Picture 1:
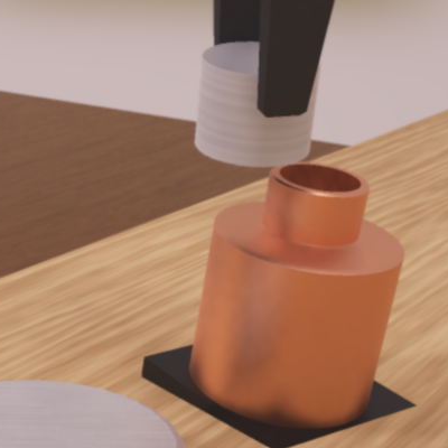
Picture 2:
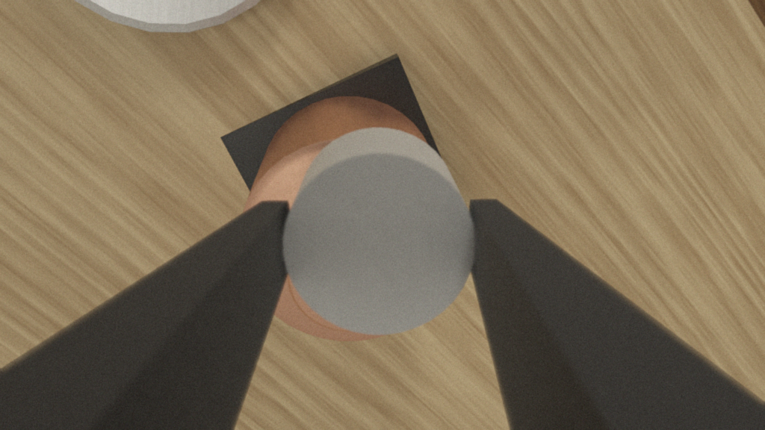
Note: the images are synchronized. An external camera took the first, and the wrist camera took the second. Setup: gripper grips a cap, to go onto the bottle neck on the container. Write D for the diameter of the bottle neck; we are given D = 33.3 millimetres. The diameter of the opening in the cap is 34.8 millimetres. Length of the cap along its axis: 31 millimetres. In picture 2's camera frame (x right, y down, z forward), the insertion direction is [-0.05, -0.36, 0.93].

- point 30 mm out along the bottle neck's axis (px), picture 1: (337, 92)
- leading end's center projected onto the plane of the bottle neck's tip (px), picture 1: (247, 168)
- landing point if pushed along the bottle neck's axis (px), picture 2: (376, 194)
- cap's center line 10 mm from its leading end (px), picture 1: (254, 118)
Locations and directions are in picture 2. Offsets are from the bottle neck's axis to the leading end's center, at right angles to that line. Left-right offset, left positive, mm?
-8.0 mm
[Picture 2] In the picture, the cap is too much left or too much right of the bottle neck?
Too much right
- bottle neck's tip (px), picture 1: (320, 177)
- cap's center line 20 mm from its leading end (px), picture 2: (378, 231)
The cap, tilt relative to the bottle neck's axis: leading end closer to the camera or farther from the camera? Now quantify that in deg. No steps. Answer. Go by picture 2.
4.9° farther
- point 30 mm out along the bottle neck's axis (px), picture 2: (351, 338)
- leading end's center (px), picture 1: (251, 146)
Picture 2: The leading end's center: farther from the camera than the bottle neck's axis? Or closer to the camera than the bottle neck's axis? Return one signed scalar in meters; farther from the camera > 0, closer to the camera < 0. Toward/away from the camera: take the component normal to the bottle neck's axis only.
-0.0231
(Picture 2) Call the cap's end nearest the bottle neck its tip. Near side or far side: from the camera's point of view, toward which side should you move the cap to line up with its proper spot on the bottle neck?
Far side
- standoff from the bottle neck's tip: 0.0081 m
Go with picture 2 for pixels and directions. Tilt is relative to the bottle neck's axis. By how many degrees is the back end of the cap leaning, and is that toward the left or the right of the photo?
1.7°, toward the left.
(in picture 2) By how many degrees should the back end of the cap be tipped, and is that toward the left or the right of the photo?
1.7°, toward the right.
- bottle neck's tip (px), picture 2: (350, 278)
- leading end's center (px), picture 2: (378, 205)
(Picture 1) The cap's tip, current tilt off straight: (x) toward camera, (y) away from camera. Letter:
y
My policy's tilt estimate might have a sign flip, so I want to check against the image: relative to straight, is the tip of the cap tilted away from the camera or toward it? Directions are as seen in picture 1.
The tip is tilted away from the camera.
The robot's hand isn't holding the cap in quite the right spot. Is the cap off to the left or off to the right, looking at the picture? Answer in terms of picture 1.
It's off to the left.
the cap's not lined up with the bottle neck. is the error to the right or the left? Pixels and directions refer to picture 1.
to the left
